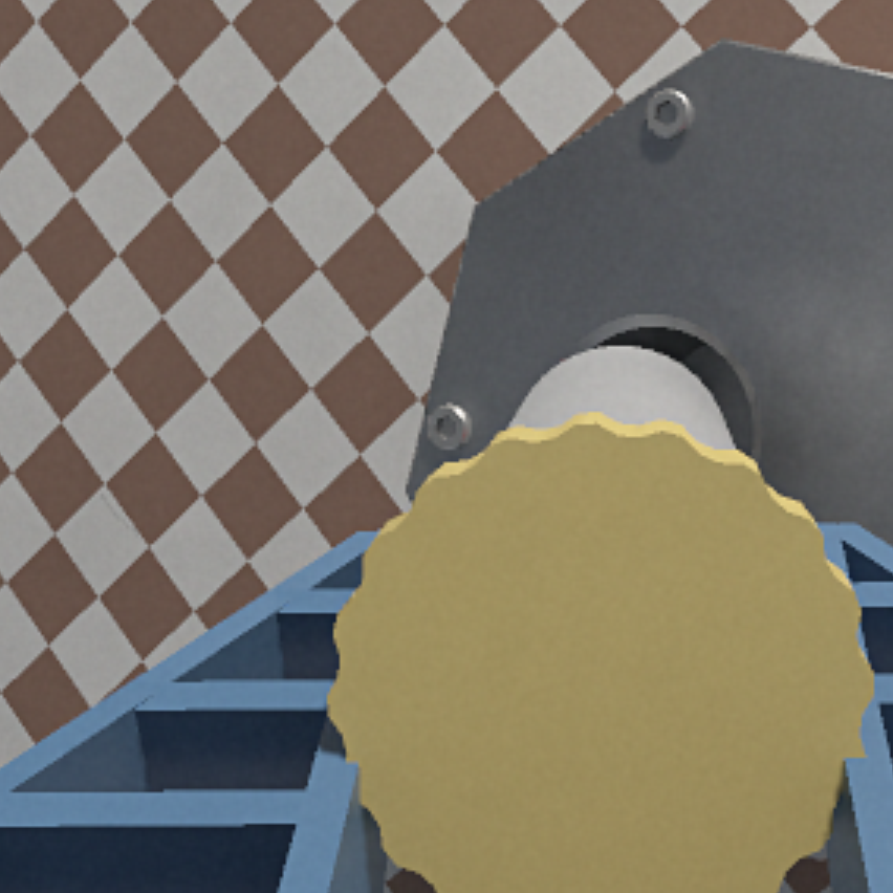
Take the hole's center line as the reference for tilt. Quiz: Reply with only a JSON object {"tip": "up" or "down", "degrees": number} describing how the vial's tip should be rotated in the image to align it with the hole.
{"tip": "down", "degrees": 8}

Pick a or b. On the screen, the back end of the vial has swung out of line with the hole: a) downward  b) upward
a

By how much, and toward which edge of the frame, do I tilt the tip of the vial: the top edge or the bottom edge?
8° toward the bottom edge

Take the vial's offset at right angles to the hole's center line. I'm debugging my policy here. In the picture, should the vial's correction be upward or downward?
Upward

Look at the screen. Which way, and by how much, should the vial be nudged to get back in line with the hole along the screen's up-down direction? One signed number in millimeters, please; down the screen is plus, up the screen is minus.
-2 mm

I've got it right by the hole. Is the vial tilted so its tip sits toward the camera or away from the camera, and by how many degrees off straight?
Tip away from the camera, 19°

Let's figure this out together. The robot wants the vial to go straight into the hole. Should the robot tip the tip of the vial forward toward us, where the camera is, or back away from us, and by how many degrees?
Forward toward us, 19 degrees.

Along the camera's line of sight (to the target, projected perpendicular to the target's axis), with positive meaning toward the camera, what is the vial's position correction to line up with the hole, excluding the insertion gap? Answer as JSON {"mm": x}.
{"mm": -5}

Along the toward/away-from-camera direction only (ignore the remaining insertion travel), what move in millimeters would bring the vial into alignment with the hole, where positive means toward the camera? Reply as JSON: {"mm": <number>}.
{"mm": -5}
